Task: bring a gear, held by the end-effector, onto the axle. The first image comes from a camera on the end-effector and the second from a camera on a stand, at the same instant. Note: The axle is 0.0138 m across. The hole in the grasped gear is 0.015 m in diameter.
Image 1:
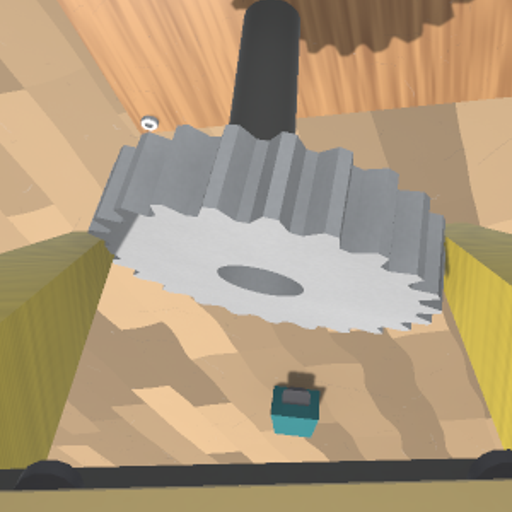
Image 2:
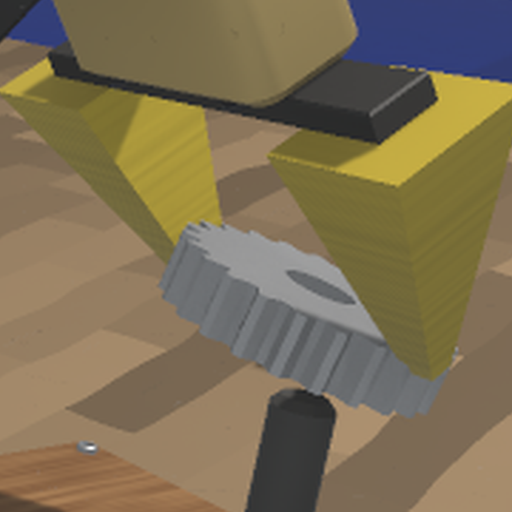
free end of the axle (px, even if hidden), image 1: (258, 174)
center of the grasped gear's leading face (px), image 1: (275, 213)
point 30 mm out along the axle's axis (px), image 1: (243, 328)
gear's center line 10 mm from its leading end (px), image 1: (263, 267)
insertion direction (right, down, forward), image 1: [0.06, -0.77, 0.63]
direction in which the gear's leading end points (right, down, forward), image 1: [0.21, -0.84, 0.50]
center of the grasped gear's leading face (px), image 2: (294, 342)
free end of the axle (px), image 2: (305, 396)
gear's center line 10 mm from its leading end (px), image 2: (315, 298)
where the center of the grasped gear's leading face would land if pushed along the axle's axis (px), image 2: (283, 389)
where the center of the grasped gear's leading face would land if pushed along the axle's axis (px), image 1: (278, 168)

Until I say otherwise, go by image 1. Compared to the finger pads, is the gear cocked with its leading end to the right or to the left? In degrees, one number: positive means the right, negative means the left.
13

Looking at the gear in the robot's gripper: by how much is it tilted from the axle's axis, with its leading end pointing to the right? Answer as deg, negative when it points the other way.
8

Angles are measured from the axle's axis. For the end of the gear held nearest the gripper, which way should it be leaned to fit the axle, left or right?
right

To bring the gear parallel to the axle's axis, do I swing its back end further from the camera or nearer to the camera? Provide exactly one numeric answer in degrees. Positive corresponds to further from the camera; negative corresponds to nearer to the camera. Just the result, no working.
-9

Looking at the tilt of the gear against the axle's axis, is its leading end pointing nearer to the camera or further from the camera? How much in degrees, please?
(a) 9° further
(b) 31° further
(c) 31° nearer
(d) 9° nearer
d

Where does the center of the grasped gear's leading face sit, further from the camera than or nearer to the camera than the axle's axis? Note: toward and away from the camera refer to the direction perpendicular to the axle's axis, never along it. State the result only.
nearer
